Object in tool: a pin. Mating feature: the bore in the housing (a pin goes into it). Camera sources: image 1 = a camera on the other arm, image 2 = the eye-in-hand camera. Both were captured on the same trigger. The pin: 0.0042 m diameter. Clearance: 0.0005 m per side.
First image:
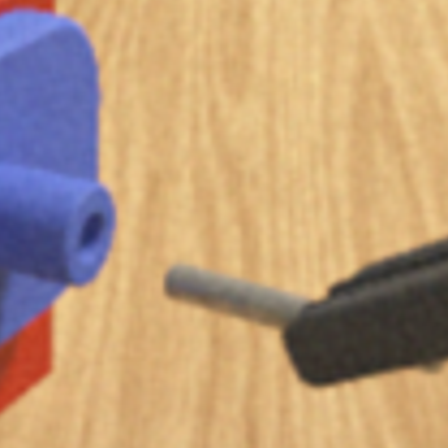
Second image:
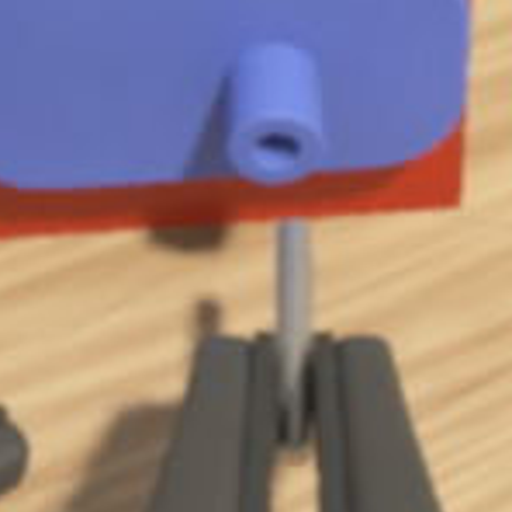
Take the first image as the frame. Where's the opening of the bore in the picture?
(92, 237)
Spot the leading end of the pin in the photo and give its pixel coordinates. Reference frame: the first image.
(170, 279)
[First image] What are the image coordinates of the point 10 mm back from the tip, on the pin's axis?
(252, 302)
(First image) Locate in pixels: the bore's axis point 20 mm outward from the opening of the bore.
(260, 276)
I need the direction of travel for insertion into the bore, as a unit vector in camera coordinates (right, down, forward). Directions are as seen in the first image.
[-0.81, -0.25, 0.52]
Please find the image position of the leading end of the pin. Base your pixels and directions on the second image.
(294, 227)
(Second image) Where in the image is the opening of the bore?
(275, 151)
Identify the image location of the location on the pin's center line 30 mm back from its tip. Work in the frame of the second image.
(294, 450)
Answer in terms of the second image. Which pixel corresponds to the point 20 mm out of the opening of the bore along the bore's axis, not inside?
(283, 281)
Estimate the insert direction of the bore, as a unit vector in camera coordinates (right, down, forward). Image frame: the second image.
[-0.05, -0.69, 0.73]
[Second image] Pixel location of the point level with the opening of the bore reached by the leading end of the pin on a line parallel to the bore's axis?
(290, 171)
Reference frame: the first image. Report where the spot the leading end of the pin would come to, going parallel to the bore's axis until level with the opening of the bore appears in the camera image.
(98, 261)
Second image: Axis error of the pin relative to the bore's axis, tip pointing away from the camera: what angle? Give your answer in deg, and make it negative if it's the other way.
-0.5
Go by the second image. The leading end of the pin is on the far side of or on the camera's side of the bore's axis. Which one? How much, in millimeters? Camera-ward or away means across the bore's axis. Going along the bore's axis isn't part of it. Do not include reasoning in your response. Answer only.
Far side, 4 mm
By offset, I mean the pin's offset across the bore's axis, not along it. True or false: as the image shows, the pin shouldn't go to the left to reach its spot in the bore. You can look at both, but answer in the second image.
False
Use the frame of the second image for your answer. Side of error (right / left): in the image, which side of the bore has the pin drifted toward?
Right
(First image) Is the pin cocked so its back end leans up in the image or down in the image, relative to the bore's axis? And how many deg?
Down, 1.7°
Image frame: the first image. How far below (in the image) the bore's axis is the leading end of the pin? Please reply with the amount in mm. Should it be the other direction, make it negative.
3
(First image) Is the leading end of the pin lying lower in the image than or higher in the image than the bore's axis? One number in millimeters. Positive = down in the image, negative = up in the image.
3
